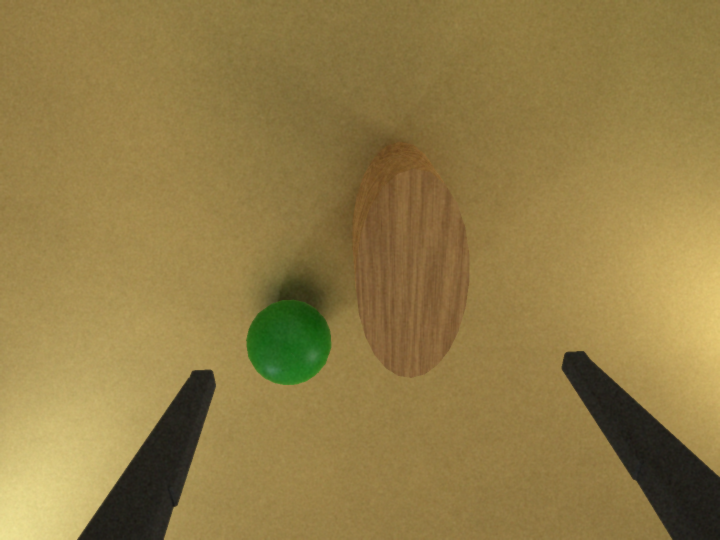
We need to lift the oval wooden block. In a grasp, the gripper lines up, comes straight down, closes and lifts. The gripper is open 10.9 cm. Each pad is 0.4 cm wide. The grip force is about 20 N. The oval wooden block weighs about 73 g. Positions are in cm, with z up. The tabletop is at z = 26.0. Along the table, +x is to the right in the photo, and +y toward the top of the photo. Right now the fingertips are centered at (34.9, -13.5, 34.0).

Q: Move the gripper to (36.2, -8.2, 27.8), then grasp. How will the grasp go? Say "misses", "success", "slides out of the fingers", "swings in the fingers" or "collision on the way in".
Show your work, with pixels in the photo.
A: Open fingertips: (265, 157) and (553, 147)
Their height above the table: 1.8 cm
Way in: clear.
The fingers overlap it by 2.2 cm from their tips.
They meet a corner or a slope.
That's too steep for friction to hold.
Answer: slides out of the fingers

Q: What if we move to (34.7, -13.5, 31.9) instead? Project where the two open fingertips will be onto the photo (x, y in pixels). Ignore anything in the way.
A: (220, 338) and (530, 323)

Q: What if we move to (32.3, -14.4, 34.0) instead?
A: (136, 404) and (477, 386)

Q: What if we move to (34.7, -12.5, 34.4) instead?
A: (197, 361) and (565, 343)
